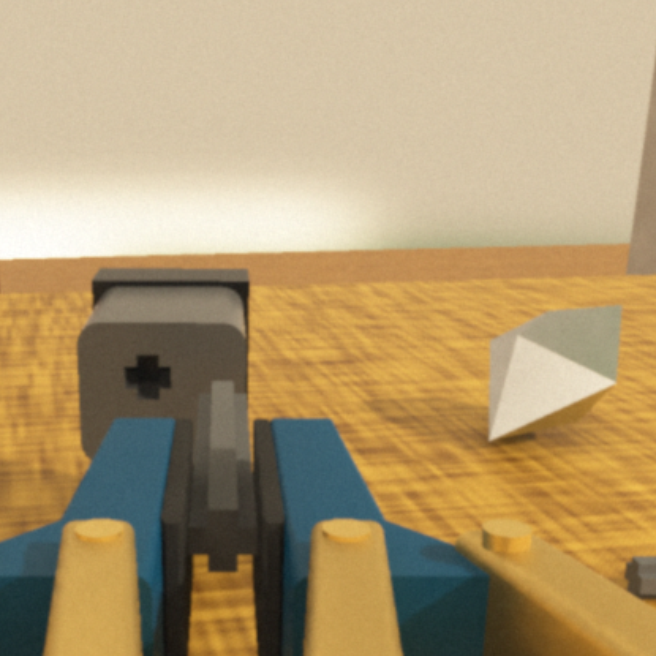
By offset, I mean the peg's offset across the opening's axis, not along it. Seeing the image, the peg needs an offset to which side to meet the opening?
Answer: The left
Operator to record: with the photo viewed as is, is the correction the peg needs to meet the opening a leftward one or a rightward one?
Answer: Leftward
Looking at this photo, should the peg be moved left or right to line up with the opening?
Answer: It should be moved left.
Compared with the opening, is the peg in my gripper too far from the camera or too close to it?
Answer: It's too close to the camera.
